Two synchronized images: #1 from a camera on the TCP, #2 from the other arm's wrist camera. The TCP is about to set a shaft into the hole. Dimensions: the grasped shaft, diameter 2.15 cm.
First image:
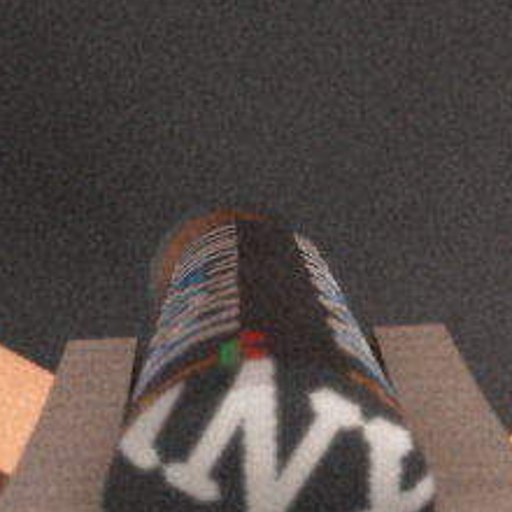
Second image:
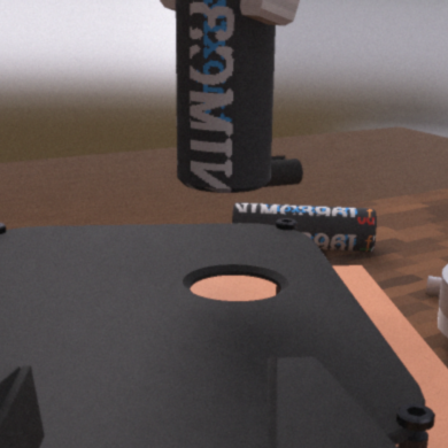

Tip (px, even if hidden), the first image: (250, 301)
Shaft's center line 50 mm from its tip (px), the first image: (260, 426)
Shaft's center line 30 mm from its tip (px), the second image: (225, 47)
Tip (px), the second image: (224, 182)
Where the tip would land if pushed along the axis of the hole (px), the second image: (222, 280)
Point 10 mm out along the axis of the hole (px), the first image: (233, 296)
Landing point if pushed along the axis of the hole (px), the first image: (247, 269)
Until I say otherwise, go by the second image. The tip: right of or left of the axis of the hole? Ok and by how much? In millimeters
Left, 3.1 mm
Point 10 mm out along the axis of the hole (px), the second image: (236, 242)
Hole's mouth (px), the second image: (235, 281)
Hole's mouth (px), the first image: (233, 283)
